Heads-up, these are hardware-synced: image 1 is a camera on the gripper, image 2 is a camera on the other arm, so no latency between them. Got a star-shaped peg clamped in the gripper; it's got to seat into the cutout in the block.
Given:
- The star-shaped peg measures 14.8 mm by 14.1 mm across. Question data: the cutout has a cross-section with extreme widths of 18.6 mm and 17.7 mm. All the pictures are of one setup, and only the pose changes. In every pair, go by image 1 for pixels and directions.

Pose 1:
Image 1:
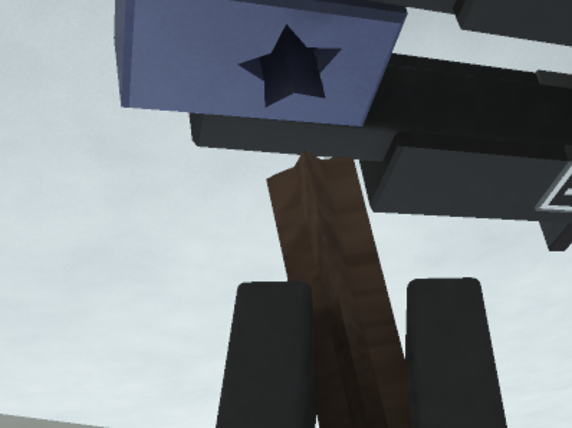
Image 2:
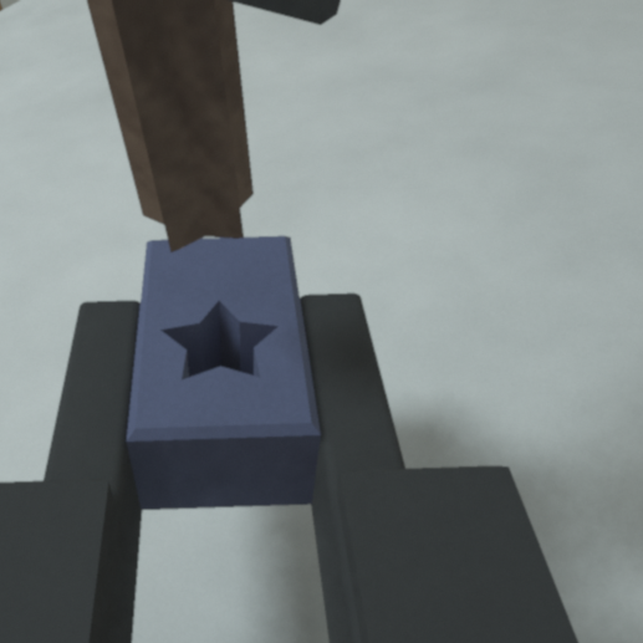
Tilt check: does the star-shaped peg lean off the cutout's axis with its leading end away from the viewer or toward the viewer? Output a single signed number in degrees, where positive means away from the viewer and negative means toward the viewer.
-6
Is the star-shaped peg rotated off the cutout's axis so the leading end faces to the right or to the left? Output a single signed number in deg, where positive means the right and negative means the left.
0
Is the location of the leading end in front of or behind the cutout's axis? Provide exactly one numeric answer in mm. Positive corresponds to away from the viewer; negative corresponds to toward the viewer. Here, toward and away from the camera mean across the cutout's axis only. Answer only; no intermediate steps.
1.6
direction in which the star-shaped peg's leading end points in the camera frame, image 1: [-0.22, -0.93, 0.30]
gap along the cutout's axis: 21.7 mm

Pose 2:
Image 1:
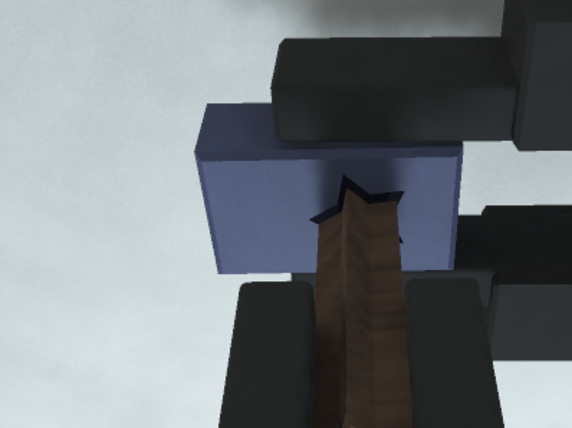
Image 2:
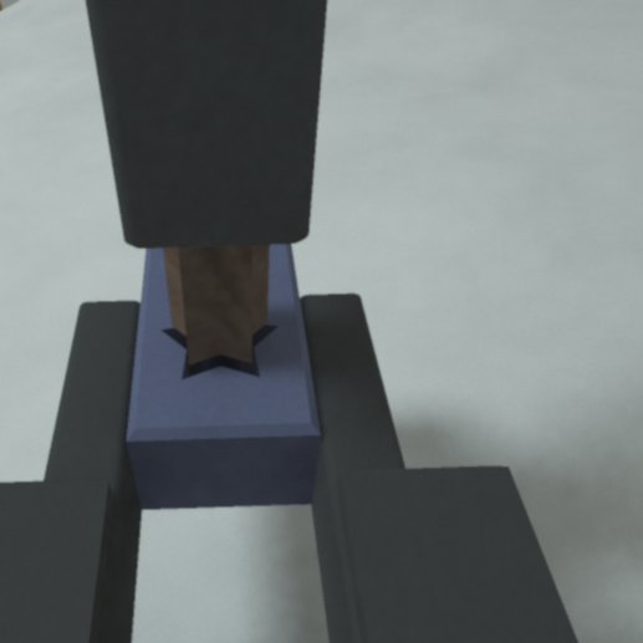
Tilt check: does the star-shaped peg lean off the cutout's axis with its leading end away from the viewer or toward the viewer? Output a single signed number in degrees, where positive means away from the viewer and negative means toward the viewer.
0
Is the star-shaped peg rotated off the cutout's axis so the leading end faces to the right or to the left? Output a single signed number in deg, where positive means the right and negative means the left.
0
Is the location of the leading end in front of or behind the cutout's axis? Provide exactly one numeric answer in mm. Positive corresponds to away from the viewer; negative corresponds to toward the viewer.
0.0
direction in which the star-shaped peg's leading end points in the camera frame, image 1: [-0.02, -0.73, 0.69]
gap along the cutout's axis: 0.6 mm

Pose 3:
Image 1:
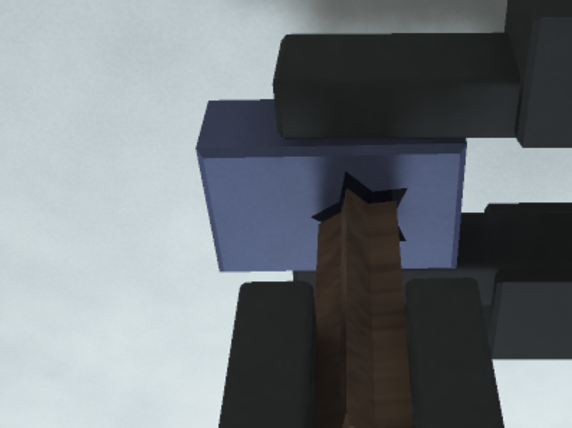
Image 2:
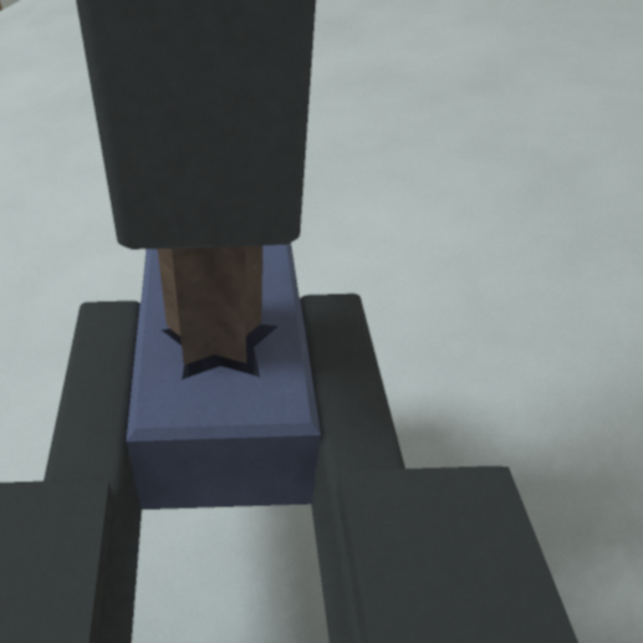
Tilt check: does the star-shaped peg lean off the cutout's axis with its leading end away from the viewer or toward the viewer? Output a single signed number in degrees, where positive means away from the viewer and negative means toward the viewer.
0
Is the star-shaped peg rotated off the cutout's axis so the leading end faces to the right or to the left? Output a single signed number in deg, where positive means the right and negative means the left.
0
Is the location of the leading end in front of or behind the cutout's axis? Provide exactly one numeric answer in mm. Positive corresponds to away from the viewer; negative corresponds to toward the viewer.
0.8
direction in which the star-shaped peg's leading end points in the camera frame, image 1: [-0.02, -0.73, 0.69]
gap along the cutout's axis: 0.2 mm
